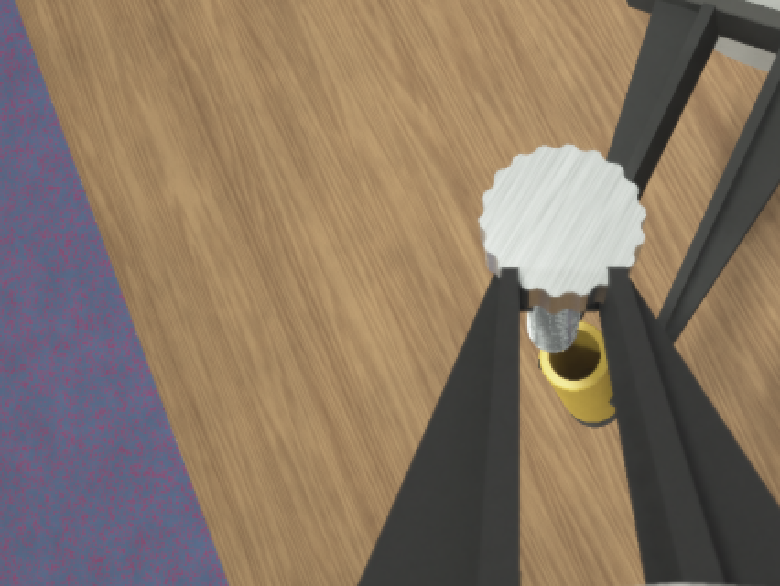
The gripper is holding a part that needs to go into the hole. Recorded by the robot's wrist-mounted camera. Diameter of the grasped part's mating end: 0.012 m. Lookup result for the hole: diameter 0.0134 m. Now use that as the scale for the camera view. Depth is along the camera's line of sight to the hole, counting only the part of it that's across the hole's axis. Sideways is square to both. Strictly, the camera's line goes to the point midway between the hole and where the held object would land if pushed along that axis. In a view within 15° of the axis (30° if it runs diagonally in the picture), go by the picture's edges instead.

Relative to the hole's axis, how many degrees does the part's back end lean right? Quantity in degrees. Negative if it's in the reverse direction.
9.4

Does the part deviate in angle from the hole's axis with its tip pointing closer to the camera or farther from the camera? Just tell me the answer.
farther

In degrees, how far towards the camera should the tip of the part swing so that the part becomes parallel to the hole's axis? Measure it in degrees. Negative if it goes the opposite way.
4.5

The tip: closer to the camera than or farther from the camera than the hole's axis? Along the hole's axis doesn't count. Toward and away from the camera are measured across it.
farther

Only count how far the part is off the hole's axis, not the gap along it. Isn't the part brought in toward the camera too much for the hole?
No

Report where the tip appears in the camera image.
(552, 329)

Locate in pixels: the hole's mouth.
(574, 354)

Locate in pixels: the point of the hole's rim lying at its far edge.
(562, 332)

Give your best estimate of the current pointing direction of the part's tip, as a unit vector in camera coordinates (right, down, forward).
[0.00, 0.47, 0.88]

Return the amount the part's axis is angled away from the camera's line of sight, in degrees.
17.0

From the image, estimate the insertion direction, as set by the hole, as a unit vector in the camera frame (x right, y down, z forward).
[0.18, 0.46, 0.87]

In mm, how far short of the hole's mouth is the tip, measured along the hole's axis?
17.8 mm

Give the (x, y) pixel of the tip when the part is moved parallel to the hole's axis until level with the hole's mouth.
(563, 349)

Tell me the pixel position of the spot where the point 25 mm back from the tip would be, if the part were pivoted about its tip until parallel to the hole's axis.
(534, 295)
